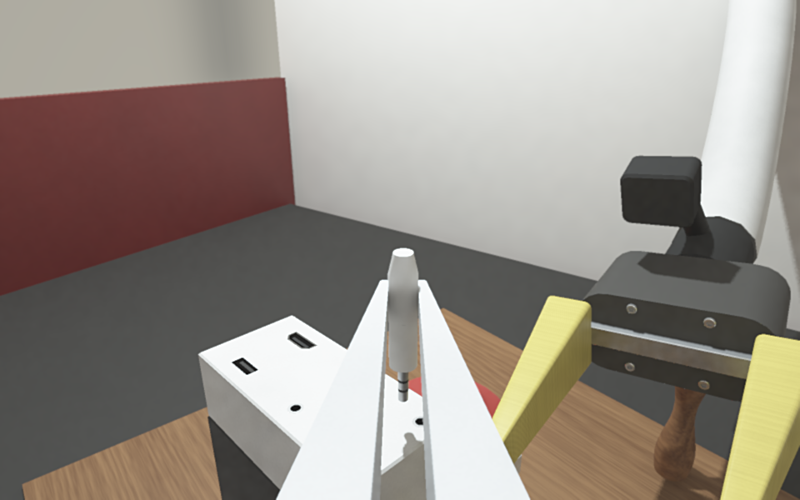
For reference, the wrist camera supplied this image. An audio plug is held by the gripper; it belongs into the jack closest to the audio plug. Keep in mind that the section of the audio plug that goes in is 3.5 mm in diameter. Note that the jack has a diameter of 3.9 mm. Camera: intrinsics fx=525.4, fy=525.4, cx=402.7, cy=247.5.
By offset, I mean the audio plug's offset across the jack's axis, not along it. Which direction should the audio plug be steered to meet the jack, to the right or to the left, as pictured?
It should be steered to the right.
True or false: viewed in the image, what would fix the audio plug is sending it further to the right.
True
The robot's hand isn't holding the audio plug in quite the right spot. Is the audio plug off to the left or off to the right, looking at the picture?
It's off to the left.
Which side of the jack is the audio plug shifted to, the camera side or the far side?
The camera side, 2 mm.
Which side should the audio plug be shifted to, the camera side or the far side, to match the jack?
The far side, 2 mm.
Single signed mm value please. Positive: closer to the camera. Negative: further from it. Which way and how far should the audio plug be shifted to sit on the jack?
-2
